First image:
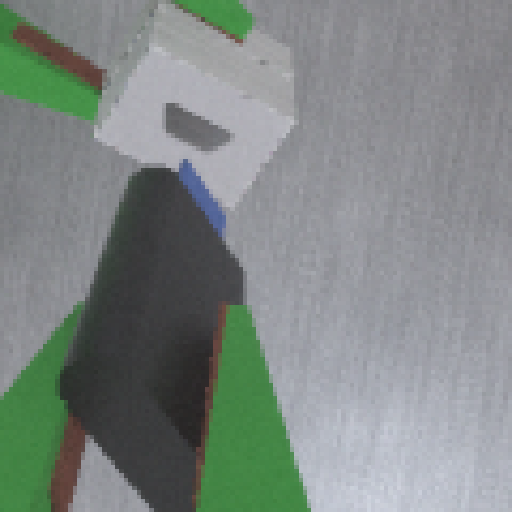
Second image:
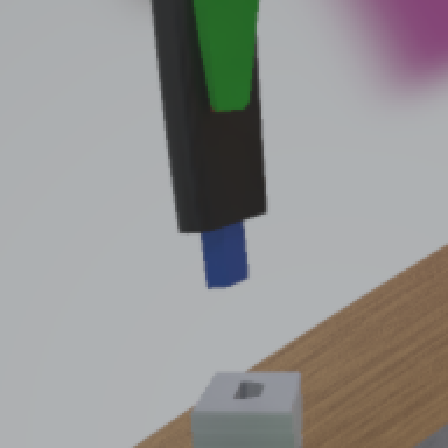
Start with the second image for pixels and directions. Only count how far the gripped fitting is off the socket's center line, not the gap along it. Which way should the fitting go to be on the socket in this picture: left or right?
right

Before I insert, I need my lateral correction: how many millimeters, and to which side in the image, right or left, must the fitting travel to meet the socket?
2.7 mm, right

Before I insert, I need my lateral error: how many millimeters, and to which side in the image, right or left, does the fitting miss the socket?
2.7 mm, left

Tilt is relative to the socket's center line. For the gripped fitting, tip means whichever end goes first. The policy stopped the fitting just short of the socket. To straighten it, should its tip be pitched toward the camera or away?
Its tip should be pitched toward the camera.

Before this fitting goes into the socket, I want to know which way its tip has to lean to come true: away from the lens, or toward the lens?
Toward the lens

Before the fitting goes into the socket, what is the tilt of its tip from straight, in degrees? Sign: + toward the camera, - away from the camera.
-6°

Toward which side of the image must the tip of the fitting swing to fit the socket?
Left

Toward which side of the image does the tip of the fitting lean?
Right

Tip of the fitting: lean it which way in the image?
Left
